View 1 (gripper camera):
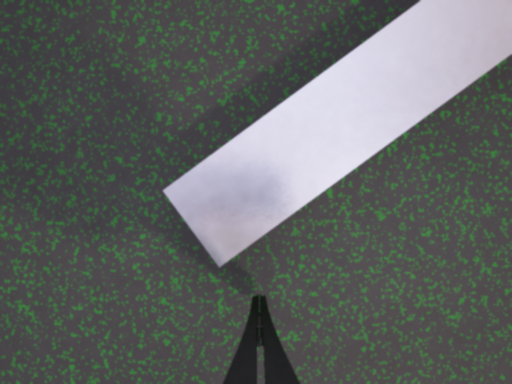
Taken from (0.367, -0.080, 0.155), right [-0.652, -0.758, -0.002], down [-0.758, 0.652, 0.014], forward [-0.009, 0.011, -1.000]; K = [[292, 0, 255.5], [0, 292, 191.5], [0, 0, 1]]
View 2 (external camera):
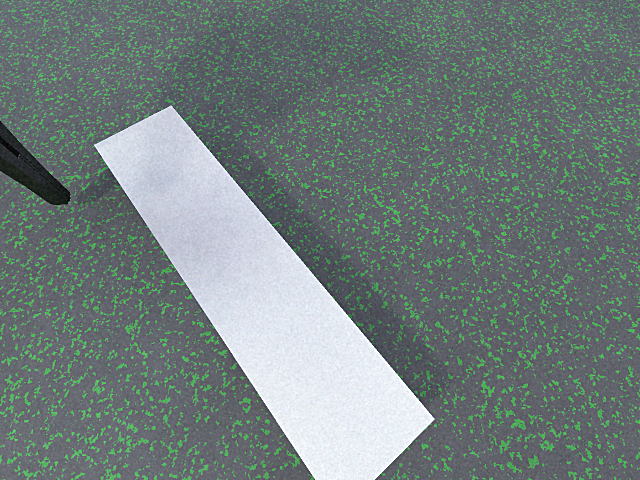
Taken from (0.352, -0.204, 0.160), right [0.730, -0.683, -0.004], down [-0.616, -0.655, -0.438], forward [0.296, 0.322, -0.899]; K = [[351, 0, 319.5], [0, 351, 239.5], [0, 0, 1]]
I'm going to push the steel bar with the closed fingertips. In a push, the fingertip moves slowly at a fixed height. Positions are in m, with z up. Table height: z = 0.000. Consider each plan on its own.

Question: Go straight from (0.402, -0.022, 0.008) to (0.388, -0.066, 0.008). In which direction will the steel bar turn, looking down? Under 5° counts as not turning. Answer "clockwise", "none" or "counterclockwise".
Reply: none

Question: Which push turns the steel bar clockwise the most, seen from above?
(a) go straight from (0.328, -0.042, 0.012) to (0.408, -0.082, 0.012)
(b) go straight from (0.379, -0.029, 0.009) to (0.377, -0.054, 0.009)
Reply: (a)

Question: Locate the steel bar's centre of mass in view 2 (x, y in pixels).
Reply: (240, 269)

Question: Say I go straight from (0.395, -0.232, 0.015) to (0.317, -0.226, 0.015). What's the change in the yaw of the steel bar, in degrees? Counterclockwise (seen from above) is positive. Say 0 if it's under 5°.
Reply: -28

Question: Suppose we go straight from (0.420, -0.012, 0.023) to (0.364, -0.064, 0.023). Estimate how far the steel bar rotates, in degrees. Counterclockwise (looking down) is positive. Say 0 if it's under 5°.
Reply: 9

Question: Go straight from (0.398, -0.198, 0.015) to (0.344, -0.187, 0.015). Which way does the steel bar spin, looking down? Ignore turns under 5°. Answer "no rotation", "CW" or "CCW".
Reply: CW
